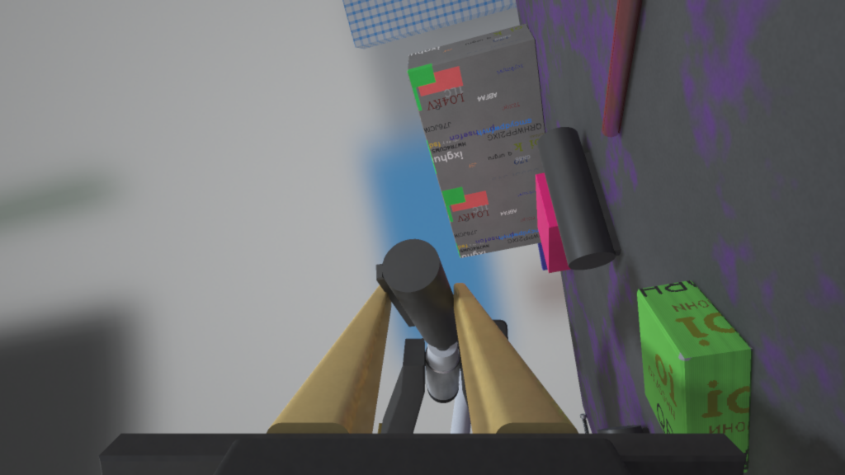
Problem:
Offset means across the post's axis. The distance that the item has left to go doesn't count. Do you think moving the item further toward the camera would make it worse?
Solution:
Yes
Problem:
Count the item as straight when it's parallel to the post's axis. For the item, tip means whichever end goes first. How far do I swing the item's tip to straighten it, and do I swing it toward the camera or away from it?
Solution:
5°, toward the camera
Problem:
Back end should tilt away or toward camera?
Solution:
away
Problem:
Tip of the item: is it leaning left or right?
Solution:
Right.
